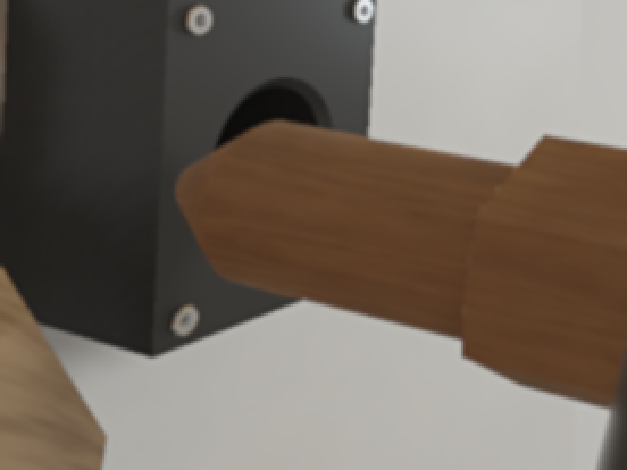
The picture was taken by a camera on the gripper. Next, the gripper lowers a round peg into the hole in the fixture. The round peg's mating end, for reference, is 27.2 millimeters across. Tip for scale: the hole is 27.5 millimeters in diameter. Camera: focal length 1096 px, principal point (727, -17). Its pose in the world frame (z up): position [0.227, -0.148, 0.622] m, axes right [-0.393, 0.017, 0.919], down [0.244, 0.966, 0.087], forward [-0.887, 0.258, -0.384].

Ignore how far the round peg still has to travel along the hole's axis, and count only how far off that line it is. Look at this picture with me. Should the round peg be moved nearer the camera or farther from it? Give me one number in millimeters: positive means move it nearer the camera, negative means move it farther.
-23.7 mm

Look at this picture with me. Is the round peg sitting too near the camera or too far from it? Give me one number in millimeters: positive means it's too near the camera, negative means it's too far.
+23.7 mm

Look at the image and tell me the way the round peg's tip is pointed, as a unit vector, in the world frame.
[0.02, -0.02, -1.00]

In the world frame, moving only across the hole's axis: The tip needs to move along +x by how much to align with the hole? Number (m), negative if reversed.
-0.0244

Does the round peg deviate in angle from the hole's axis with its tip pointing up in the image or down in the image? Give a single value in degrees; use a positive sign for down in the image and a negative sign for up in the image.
0

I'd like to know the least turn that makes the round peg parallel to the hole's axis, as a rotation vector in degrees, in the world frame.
[1, 1, 0]

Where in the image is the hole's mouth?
(276, 156)

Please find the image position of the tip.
(193, 186)

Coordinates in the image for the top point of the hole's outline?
(296, 88)

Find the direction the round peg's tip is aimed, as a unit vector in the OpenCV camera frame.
[-0.93, -0.10, 0.36]

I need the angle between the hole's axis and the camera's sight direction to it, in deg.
47°

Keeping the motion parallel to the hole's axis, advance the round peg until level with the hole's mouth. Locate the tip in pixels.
(167, 180)

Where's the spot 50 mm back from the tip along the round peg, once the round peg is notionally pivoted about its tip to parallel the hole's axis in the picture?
(427, 236)
